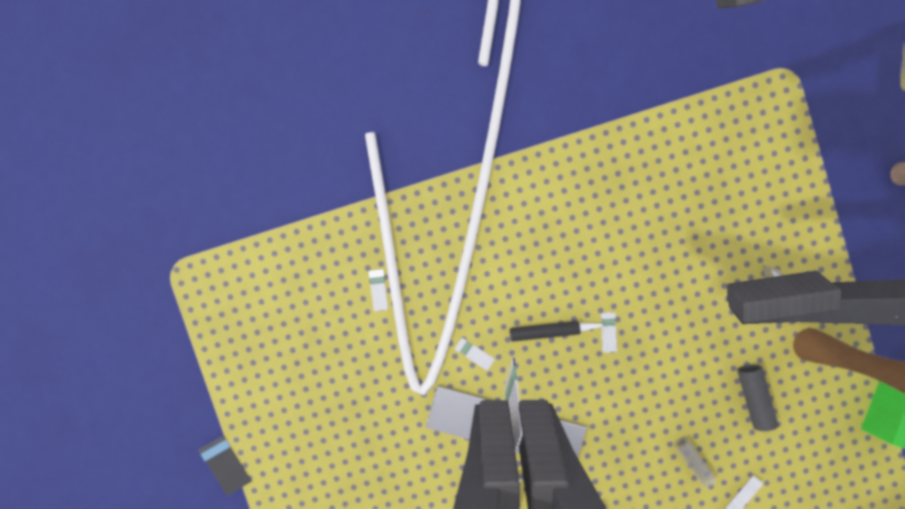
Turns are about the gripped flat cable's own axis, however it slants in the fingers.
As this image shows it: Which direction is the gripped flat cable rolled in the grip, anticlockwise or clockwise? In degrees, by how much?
12.7° clockwise
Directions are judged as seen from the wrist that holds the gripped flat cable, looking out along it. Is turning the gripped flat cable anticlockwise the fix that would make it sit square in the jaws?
yes
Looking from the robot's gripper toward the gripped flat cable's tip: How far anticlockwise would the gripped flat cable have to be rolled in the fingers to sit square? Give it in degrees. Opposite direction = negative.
12.7
